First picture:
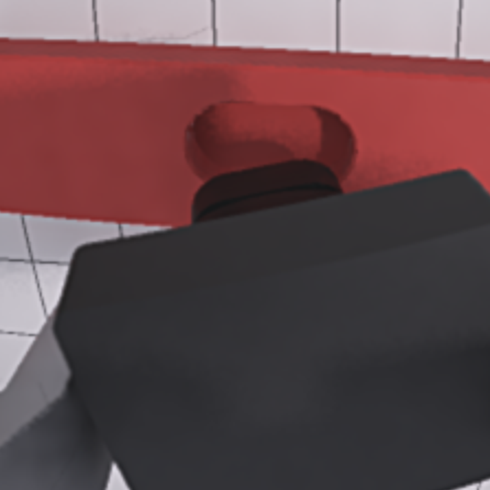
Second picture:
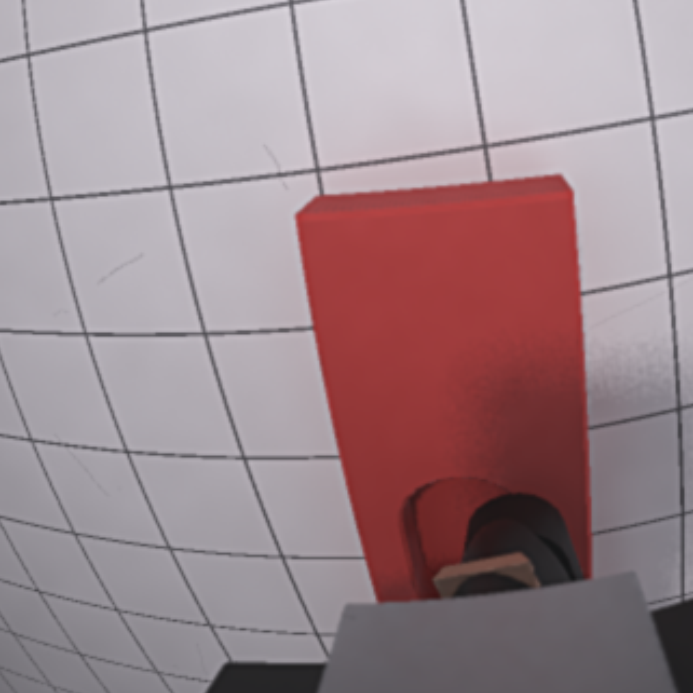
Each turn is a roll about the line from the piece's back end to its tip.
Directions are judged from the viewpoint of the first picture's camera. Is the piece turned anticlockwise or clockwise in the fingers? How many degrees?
7 degrees anticlockwise
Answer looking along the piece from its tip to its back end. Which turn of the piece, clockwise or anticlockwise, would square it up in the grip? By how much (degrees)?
7 degrees anticlockwise
